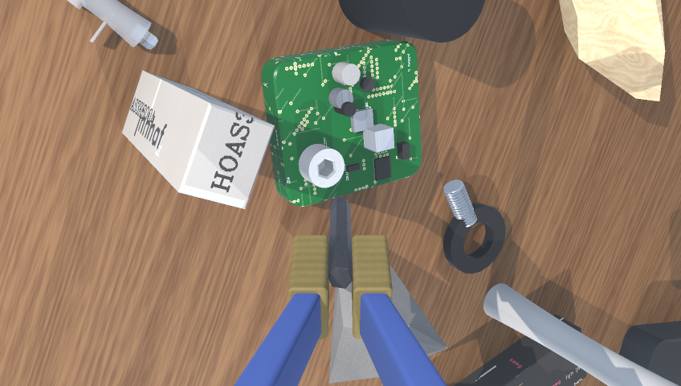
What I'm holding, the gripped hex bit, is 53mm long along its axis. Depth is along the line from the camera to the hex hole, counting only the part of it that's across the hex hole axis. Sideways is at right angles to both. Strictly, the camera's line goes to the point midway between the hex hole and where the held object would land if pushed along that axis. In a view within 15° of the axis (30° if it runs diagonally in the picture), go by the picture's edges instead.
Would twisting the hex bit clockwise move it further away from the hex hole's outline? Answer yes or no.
No

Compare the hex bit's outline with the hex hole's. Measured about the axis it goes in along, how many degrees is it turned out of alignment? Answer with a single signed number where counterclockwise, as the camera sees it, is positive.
+16.8 degrees

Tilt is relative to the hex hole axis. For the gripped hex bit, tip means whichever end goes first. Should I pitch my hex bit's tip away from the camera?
No.

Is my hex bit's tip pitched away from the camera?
Yes.

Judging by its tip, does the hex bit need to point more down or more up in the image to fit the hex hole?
down

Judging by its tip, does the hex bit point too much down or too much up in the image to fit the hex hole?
up

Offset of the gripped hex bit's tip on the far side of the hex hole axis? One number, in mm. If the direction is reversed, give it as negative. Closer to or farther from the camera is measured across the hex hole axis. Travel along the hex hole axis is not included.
-2.6

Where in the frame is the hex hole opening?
(326,168)

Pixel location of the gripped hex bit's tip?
(340,204)

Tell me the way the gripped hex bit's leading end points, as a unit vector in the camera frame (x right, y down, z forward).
[0.00, -0.33, 0.94]

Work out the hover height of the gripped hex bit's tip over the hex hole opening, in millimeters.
23.1

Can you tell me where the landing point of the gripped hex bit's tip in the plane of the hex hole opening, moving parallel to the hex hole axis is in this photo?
(310,186)

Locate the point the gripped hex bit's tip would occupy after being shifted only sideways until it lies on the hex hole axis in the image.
(358,184)

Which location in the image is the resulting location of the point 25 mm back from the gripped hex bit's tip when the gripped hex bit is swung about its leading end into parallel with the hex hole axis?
(380,228)
